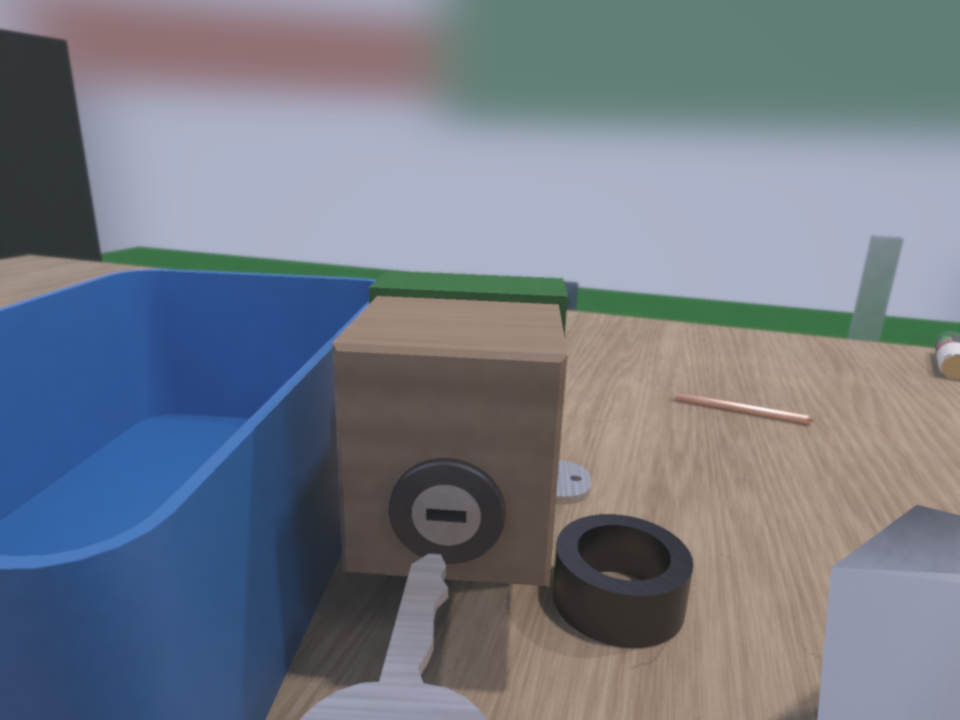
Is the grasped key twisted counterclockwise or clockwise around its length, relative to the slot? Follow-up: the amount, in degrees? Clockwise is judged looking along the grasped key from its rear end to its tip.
2° counterclockwise
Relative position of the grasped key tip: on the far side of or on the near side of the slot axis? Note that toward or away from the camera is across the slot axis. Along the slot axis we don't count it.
far side
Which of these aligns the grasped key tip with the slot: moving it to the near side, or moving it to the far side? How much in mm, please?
1.6 mm to the near side
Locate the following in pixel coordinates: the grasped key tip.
[434, 558]
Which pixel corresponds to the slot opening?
[446, 515]
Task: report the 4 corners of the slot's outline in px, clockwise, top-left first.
[425, 508], [466, 510], [466, 523], [425, 520]
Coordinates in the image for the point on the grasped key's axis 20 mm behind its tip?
[415, 646]
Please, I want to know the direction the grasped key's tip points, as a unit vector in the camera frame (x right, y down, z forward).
[0.07, -0.32, 0.94]
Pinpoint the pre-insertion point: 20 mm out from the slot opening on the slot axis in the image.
[430, 586]
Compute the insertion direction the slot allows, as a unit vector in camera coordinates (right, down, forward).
[0.07, -0.32, 0.94]
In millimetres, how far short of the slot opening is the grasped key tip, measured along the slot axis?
11.1 mm
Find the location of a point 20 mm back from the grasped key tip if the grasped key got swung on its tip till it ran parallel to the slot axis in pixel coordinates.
[415, 646]
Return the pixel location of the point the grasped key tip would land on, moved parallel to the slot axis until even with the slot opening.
[442, 522]
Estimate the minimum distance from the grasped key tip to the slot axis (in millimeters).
1.6
